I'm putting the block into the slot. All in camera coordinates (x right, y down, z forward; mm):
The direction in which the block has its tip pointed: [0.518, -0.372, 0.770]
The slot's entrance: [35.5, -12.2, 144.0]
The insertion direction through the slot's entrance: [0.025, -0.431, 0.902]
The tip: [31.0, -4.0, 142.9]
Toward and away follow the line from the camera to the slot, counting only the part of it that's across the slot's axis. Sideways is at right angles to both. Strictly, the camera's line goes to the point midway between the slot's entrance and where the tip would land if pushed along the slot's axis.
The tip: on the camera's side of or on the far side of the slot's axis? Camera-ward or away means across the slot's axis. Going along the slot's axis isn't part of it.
Far side

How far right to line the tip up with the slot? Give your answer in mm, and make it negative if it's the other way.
+7.2

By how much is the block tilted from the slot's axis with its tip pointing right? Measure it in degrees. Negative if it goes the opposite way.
+26
